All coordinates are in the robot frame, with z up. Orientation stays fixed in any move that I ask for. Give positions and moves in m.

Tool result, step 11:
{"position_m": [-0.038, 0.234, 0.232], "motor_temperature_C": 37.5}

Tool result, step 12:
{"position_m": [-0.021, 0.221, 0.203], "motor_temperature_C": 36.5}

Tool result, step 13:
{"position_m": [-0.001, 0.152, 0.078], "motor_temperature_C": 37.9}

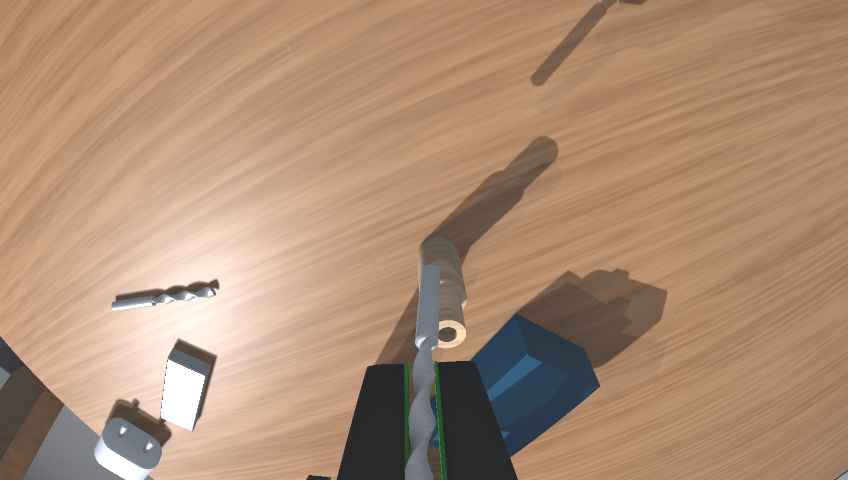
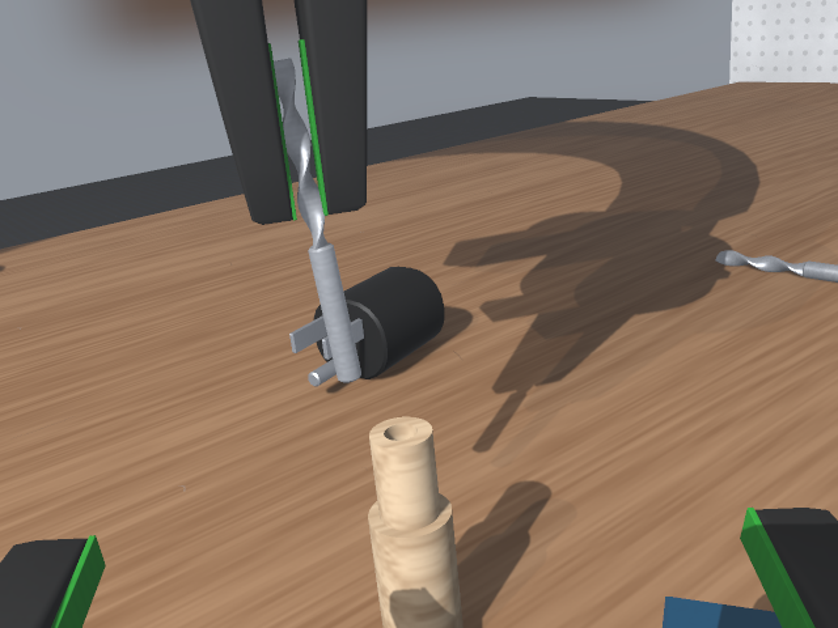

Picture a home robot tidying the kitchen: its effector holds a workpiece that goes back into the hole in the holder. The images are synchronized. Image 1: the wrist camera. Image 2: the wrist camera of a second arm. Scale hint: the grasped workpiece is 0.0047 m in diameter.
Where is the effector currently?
[-0.001, 0.152, 0.078]
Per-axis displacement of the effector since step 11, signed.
[0.037, -0.082, -0.154]
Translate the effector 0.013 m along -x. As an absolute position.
[-0.014, 0.152, 0.078]
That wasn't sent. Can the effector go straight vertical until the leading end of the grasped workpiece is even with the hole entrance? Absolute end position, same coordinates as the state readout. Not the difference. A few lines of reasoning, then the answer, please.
Now at [-0.001, 0.152, 0.078]
Move by [0.000, 0.000, -0.001]
x: -0.001 + 0.000 = -0.001
y: 0.152 + 0.000 = 0.152
z: 0.078 - 0.001 = 0.077
So: [-0.001, 0.152, 0.077]
